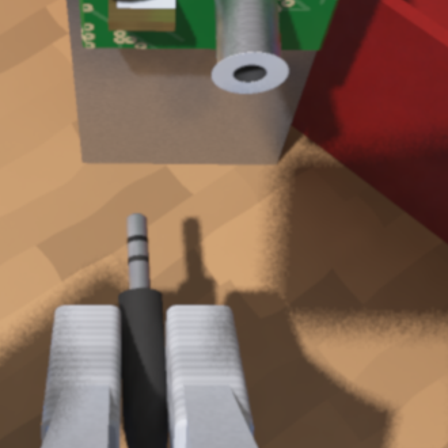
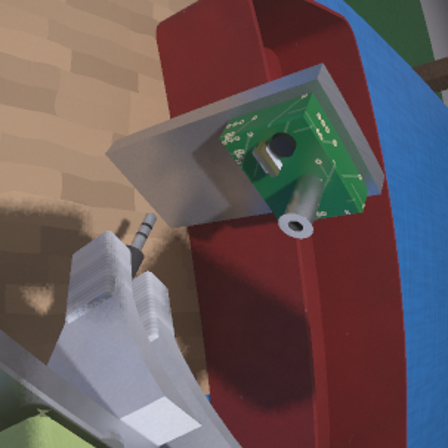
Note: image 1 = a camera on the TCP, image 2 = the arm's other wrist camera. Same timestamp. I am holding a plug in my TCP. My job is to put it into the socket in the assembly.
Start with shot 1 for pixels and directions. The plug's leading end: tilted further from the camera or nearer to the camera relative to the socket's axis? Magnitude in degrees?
further, 3°

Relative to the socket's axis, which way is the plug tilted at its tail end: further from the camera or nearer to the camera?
nearer

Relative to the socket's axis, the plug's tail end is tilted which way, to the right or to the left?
right

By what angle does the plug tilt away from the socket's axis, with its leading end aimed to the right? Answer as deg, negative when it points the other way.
-3

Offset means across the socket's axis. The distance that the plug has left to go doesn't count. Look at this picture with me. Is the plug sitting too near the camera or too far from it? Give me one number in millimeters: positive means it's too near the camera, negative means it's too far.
-41.0 mm
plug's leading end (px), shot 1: [136, 216]
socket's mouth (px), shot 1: [249, 73]
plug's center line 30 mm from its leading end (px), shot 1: [144, 395]
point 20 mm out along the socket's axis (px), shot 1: [257, 224]
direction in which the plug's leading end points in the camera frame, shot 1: [-0.04, -0.90, 0.44]
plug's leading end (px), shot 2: [152, 215]
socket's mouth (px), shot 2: [295, 226]
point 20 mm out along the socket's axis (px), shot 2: [270, 290]
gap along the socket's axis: 1.3 mm
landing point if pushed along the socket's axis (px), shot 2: [154, 212]
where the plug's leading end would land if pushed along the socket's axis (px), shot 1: [136, 209]
